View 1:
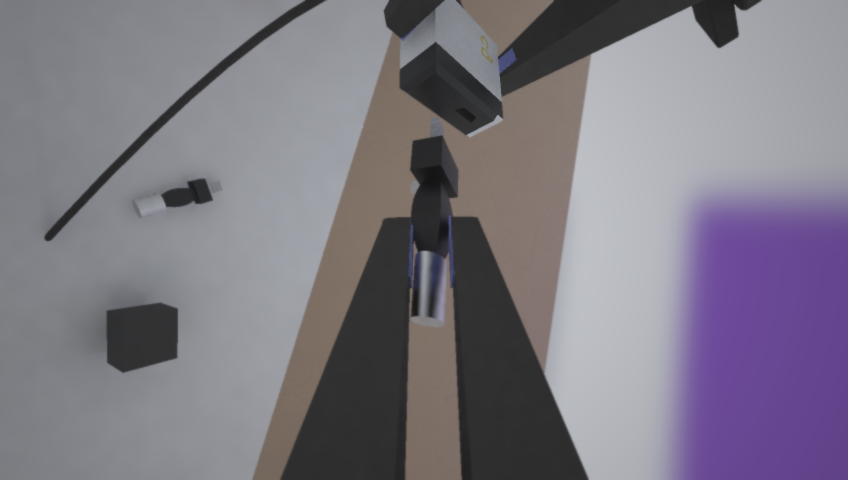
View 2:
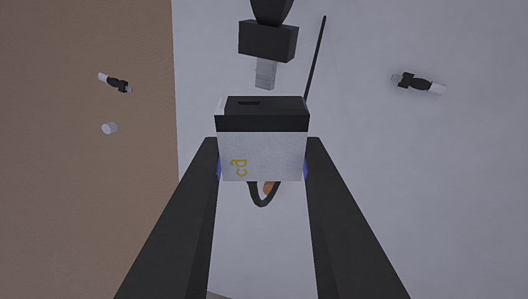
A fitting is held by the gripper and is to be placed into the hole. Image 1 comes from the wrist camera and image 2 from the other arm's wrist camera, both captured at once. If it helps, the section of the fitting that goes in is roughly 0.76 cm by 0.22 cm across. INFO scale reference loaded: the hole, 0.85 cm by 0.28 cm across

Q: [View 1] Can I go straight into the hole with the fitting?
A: No. Tilt the fitting's tail end 3.2° right and 4.0° to the far side, pivoting on its tip. Twist it 23.7° counterclockwise, as seen from its tail end. Shift the fitting 9 mm right. Then push it straight in.
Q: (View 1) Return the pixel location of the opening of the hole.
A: [466, 114]
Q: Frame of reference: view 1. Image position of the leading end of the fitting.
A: [438, 125]
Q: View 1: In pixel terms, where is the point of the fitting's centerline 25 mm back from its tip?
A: [434, 196]
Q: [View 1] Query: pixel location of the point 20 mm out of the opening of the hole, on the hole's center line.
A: [469, 172]
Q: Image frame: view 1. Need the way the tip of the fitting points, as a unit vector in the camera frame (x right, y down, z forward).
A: [0.06, -0.92, 0.39]
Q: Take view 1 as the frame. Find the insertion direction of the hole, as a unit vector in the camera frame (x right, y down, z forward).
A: [0.00, -0.95, 0.33]
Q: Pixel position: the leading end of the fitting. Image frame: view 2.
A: [263, 87]
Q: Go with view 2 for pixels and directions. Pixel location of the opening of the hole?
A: [249, 103]
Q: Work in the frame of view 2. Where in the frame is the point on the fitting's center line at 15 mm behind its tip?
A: [267, 44]
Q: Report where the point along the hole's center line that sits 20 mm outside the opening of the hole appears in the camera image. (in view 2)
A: [247, 41]
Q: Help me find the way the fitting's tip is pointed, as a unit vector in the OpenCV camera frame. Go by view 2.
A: [-0.09, 0.81, 0.58]
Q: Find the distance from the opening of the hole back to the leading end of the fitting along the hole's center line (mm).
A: 3
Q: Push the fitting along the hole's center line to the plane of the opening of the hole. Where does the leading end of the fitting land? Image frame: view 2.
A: [263, 95]
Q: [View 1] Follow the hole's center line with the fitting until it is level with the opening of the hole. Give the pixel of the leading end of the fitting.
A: [438, 117]
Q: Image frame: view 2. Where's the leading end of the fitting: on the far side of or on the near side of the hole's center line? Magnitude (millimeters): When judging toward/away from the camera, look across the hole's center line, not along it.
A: 7 mm to the far side
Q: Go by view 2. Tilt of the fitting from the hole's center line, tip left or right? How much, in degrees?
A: 5.1° left
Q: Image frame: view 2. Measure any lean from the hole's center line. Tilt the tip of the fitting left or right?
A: Right
